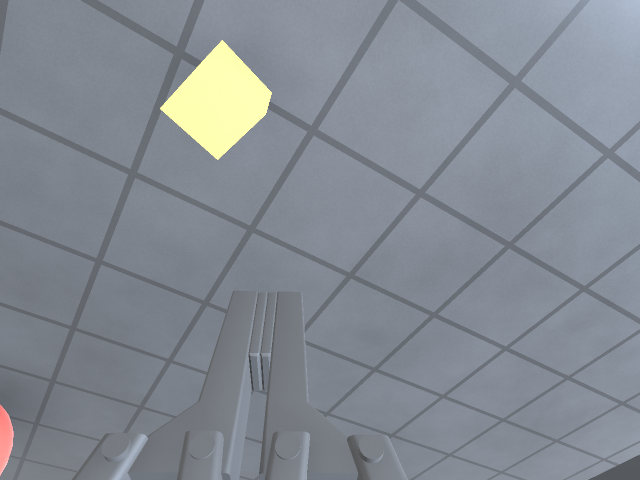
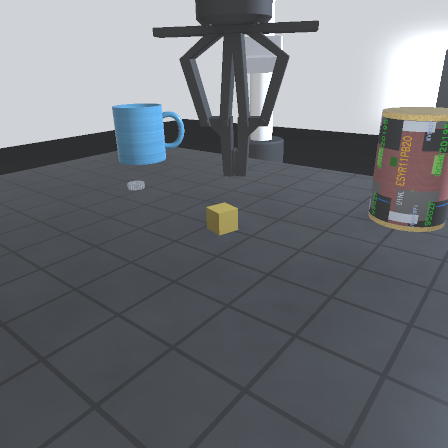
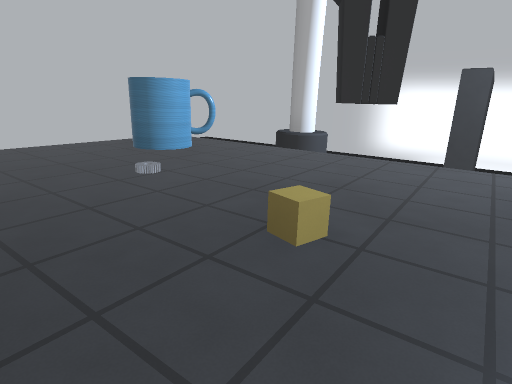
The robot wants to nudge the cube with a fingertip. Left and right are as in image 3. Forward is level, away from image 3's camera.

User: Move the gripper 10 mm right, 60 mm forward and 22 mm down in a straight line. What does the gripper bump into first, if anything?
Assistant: Nothing
